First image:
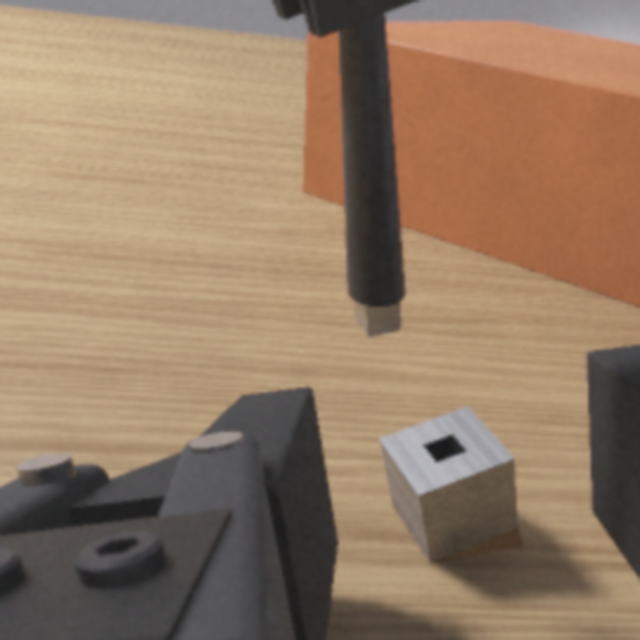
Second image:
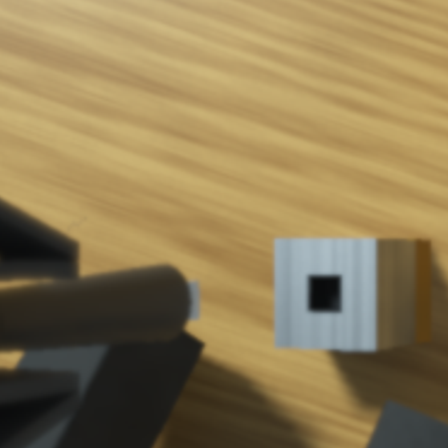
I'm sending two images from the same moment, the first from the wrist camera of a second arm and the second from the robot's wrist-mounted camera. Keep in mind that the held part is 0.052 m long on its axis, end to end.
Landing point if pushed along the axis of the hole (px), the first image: [402, 464]
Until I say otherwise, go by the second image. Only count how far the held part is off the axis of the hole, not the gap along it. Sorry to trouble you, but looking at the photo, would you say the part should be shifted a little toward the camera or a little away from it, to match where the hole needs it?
toward
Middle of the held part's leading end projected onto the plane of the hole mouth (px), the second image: [278, 293]
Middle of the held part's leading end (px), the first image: [378, 327]
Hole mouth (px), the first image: [444, 448]
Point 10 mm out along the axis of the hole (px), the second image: [288, 296]
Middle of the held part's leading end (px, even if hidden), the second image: [184, 299]
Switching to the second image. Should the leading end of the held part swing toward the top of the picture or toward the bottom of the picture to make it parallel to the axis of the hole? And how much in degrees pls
1° down
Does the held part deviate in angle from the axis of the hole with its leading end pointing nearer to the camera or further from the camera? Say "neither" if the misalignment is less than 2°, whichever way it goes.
Further
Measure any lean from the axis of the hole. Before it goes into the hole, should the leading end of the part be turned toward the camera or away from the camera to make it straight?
toward
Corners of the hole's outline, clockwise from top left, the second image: [308, 275], [340, 276], [340, 311], [308, 311]
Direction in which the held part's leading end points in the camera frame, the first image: [0.03, 0.75, 0.66]
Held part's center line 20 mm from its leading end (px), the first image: [369, 163]
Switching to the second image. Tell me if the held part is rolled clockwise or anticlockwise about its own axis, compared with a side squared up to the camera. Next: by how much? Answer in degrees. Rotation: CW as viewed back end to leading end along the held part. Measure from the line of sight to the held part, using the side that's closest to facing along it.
7° clockwise
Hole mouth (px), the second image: [324, 293]
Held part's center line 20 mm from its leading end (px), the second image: [89, 310]
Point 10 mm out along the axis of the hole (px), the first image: [437, 392]
